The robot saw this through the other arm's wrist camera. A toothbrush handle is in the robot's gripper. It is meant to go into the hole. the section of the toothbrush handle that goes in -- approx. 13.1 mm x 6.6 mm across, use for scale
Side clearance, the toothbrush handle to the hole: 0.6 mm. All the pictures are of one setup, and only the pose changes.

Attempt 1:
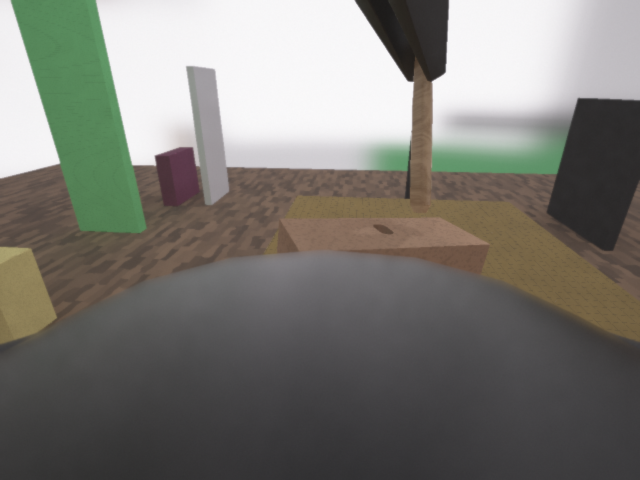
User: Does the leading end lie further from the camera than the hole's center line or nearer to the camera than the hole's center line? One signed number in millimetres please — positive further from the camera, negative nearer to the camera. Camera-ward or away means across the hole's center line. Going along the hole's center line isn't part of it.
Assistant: 8.5

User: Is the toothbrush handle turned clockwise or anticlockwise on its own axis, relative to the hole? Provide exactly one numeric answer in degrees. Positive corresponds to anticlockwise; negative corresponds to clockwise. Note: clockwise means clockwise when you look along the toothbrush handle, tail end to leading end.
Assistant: 0

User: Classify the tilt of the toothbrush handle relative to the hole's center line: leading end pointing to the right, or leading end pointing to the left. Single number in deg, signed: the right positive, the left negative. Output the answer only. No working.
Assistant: 10

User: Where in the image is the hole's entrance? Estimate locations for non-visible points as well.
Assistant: (383, 229)

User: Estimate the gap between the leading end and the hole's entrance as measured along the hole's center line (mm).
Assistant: 9.9

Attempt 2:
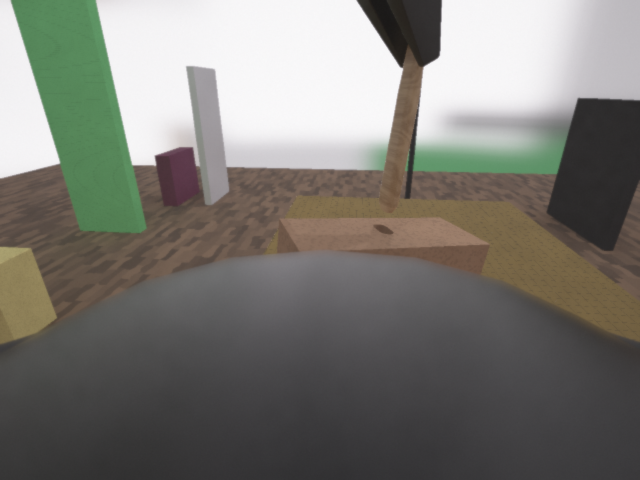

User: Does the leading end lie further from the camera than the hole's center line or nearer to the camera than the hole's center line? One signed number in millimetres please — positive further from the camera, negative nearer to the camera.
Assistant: 0.0

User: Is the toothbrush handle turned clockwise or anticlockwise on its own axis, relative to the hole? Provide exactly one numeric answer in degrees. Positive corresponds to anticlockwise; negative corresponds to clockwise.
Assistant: 0

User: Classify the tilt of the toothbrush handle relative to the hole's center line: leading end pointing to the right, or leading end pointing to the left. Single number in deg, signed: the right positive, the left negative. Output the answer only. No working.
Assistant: 0

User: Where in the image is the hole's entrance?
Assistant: (383, 229)

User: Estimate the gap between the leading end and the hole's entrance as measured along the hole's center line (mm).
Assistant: 10.1

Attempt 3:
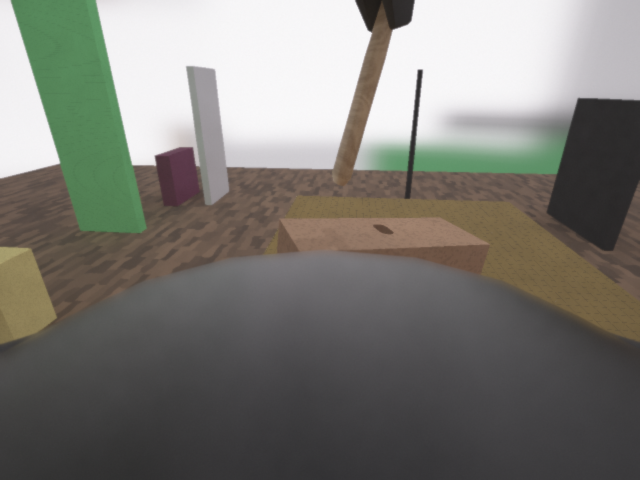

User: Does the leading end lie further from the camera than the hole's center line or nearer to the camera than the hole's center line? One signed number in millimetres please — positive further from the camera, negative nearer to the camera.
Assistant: -10.7

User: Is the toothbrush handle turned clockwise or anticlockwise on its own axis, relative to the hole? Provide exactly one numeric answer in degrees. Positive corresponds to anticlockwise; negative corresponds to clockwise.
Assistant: -1

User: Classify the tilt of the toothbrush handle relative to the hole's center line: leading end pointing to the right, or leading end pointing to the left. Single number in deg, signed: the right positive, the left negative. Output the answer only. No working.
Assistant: -8

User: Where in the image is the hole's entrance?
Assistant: (383, 229)

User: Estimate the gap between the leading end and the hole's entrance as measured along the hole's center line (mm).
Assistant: 22.7
